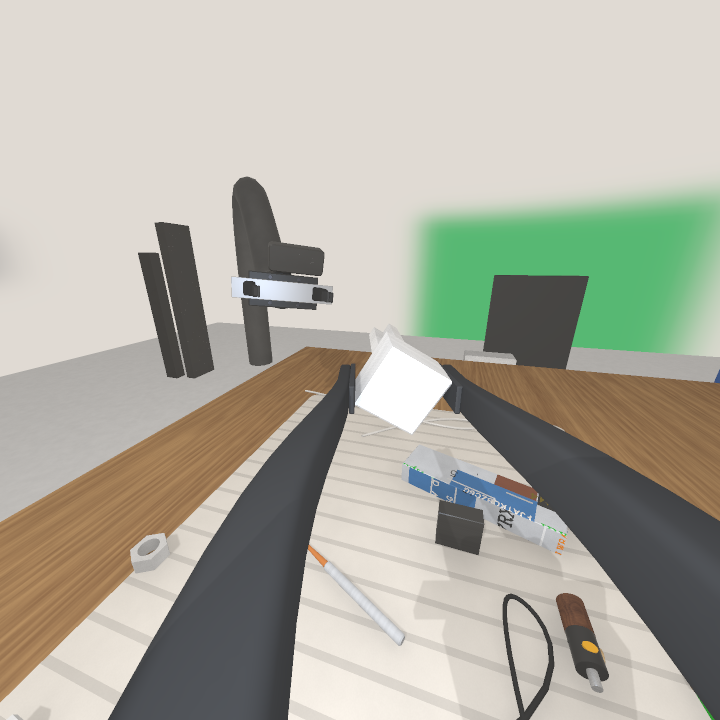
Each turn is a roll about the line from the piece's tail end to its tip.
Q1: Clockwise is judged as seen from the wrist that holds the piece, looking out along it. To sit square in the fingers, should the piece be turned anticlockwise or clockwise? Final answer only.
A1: anticlockwise

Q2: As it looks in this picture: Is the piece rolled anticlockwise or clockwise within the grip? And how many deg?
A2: 31° clockwise

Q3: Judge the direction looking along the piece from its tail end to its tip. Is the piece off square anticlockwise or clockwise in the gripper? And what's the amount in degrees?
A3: 31° clockwise
